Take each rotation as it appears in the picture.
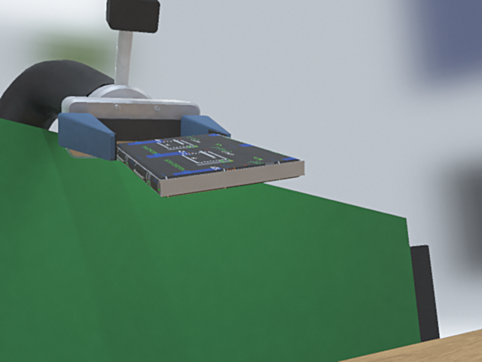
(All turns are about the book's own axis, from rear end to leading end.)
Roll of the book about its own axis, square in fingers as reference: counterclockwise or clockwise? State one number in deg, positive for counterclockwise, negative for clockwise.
6
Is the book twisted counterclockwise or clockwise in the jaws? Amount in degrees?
6° counterclockwise
